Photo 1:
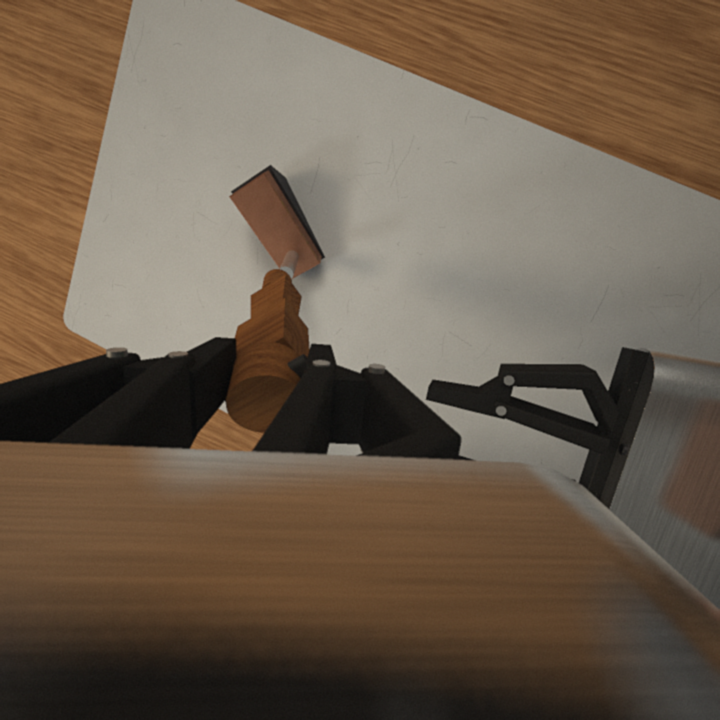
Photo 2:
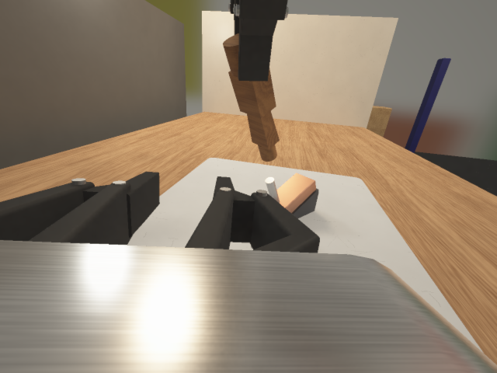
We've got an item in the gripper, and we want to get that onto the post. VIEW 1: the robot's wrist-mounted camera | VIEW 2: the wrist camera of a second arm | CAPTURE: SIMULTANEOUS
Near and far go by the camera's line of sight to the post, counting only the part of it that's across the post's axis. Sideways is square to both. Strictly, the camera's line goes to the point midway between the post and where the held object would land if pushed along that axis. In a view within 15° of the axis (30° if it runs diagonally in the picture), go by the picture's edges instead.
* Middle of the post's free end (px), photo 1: [285, 273]
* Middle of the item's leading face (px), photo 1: [277, 282]
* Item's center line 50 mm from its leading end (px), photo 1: [273, 325]
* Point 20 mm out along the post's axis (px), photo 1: [281, 285]
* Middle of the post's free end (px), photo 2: [269, 180]
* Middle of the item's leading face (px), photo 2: [269, 156]
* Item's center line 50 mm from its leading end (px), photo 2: [258, 110]
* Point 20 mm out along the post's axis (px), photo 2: [265, 165]
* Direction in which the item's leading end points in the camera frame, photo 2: [0.26, 0.64, 0.72]
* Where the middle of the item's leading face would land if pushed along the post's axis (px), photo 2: [274, 178]
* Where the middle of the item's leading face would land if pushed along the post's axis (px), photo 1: [285, 265]
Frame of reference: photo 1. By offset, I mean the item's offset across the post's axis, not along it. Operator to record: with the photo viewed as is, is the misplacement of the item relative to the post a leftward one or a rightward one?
Leftward
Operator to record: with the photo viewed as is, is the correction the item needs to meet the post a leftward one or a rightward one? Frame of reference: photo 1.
Rightward
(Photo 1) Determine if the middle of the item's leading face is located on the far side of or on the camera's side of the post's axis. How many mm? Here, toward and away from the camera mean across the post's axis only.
Camera's side, 5 mm
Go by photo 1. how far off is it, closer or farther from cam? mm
closer, 5 mm
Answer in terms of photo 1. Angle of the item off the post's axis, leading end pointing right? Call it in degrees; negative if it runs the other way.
-6
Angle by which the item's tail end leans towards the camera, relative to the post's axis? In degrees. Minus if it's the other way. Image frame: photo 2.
7
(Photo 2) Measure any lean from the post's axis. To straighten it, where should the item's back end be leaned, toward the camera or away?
It should be leaned away from the camera.
